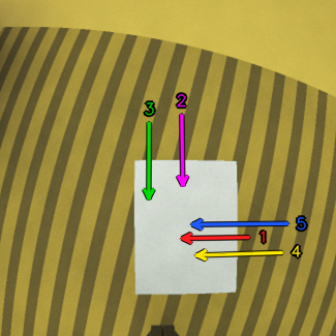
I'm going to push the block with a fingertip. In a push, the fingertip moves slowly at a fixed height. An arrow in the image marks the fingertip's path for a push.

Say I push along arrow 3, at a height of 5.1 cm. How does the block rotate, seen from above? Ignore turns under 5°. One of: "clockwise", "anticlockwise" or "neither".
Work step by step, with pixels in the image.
The push goes from (149, 123) to (148, 198).
In the image, it goes mostly down.
The center of mass is at (181, 225). Projected to the push's height, it's at (185, 226).
The push's line passes left of the center of mass.
Pushing down, left of the center of mass, turns it counterclockwise.
Answer: anticlockwise
